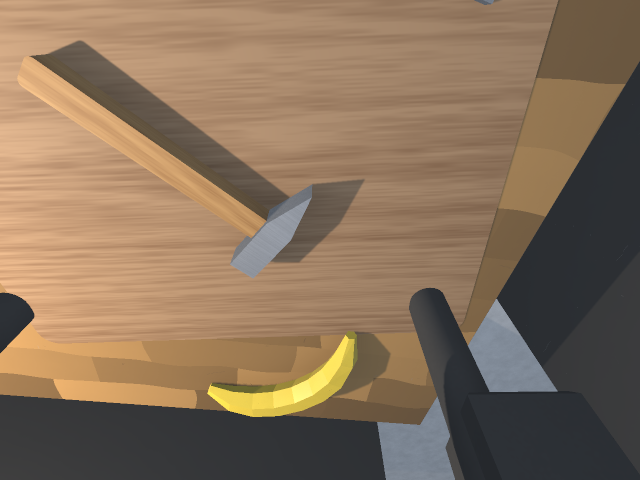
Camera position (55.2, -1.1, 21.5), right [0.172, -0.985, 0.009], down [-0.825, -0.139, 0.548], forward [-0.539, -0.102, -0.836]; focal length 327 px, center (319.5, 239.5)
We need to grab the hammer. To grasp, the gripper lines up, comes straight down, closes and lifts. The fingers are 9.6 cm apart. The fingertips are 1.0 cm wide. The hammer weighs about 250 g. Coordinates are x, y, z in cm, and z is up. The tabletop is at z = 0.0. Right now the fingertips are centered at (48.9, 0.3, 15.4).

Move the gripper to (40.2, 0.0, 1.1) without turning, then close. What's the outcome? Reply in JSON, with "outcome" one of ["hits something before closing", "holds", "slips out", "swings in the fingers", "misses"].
{"outcome": "holds"}

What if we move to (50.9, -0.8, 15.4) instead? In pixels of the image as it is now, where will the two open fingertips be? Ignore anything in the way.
(55, 247) and (485, 242)

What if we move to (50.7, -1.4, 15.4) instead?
(84, 259) and (503, 255)

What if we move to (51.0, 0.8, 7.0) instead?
(145, 130) and (366, 128)

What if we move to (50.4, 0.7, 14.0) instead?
(37, 224) and (399, 220)

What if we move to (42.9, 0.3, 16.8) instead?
(56, 473) and (360, 469)
